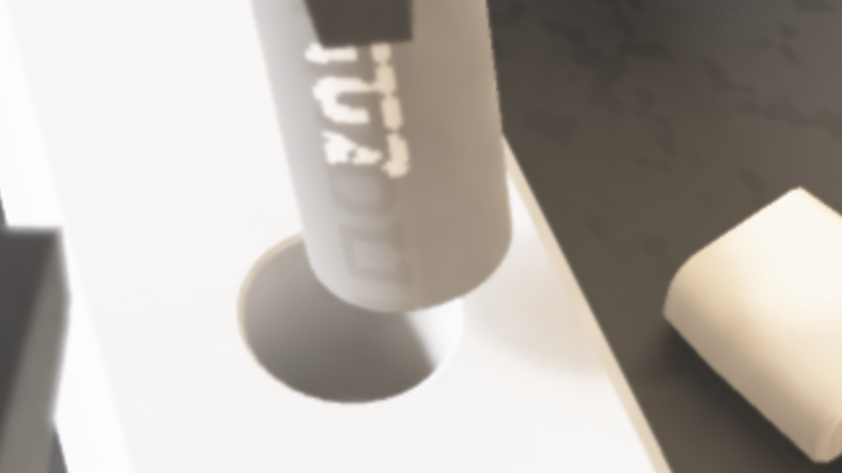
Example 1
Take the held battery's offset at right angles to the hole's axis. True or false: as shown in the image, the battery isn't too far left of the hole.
True

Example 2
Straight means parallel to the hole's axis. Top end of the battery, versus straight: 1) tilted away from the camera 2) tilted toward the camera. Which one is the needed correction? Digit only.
2

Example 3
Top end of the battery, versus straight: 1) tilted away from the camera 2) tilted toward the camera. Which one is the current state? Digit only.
1

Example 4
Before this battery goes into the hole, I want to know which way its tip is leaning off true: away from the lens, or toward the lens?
Toward the lens

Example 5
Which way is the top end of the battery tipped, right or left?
It's tipped left.

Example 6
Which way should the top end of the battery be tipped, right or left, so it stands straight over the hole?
It should be tipped right.
